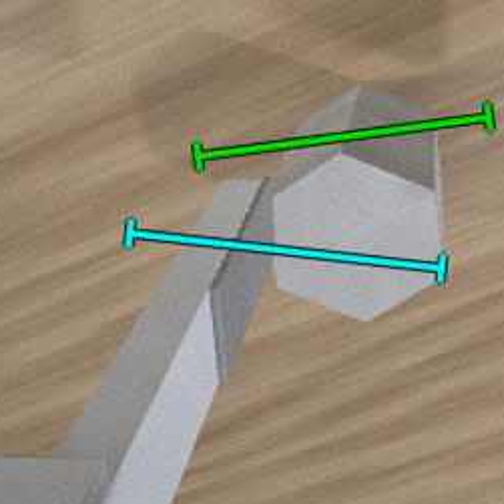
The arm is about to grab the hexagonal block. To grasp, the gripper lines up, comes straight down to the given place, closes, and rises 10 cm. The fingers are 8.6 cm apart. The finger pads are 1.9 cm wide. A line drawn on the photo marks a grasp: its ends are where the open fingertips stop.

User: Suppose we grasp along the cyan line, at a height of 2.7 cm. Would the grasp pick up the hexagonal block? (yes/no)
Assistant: no
